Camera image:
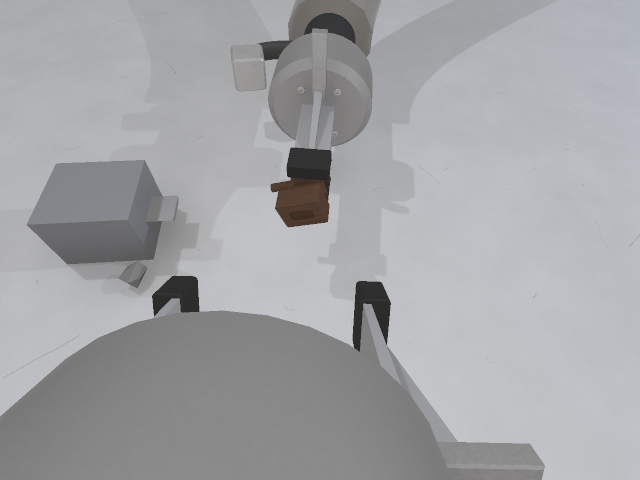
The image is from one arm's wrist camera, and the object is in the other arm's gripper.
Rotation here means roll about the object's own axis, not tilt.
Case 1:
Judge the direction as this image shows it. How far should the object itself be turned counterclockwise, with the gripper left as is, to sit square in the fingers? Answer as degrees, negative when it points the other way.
-19
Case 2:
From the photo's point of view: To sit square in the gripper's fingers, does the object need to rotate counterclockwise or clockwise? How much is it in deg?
clockwise, 19°
